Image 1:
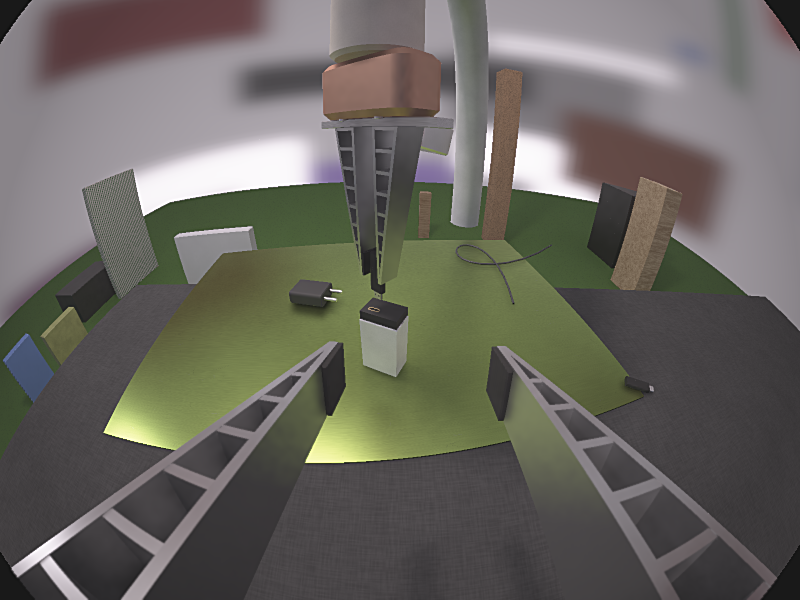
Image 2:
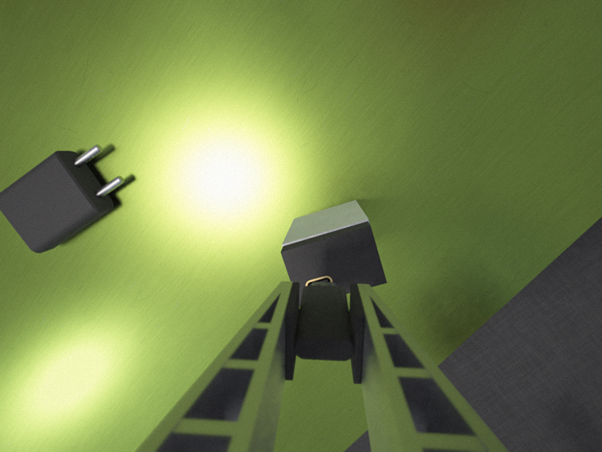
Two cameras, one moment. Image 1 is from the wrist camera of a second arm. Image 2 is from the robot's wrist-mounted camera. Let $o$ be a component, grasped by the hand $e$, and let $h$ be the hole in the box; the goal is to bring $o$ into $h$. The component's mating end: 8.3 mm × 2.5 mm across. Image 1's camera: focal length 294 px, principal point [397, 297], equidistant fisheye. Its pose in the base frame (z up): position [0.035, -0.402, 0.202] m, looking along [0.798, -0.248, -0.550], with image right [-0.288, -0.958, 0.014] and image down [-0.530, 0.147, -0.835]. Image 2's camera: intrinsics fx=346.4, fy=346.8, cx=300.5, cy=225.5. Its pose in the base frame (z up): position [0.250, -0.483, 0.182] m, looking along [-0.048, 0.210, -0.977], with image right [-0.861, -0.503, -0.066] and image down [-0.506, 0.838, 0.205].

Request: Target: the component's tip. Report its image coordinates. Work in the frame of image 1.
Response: [378, 297]
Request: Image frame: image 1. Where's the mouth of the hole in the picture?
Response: [374, 309]
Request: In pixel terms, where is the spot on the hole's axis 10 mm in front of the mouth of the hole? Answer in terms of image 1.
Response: [373, 299]
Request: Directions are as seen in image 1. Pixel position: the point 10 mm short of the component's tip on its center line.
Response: [378, 287]
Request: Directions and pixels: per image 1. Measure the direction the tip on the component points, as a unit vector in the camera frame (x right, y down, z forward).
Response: [-0.01, 0.83, 0.55]
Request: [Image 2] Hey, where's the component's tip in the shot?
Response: [324, 285]
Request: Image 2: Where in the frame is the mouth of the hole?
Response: [318, 283]
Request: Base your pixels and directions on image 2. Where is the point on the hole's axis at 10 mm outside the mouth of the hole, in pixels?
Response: [318, 294]
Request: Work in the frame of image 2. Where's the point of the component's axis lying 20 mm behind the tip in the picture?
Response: [324, 311]
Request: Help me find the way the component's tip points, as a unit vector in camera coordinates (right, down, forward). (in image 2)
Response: [0.07, -0.20, 0.98]
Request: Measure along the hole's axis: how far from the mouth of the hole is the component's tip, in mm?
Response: 10.6 mm
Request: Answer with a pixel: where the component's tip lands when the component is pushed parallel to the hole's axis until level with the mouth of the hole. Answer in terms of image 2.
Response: [324, 274]
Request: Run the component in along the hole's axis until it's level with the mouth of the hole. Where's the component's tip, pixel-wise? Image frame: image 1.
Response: [378, 308]
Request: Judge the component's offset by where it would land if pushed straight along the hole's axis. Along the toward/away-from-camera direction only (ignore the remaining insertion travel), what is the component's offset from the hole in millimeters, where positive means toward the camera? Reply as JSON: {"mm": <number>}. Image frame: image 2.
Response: {"mm": 3.5}
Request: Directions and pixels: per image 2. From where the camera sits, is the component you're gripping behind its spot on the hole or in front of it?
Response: In front
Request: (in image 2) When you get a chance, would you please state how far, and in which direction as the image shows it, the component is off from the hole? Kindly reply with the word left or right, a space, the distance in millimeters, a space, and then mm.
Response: right 1.8 mm
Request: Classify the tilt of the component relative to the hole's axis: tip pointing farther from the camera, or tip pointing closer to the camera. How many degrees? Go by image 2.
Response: 0 degrees
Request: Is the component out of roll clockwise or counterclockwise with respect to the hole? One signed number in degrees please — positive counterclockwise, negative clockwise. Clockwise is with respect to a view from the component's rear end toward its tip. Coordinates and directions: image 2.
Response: -18
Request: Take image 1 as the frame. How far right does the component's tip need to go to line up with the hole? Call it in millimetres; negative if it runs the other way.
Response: -3.9
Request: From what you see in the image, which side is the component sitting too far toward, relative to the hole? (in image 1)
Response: The right
